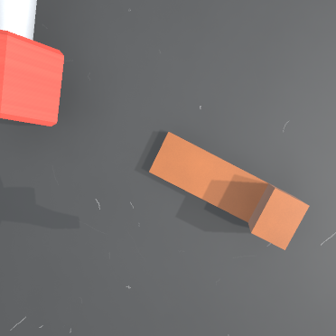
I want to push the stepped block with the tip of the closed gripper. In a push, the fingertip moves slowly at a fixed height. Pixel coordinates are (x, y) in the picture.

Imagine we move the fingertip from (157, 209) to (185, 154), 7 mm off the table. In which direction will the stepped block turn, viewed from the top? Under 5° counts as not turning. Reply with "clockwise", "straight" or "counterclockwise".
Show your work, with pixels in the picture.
In the picture, it goes mostly up.
The center of mass is at (245, 196).
The push's line passes left of the center of mass.
Pushing up, left of the center of mass, turns it clockwise.
Answer: clockwise
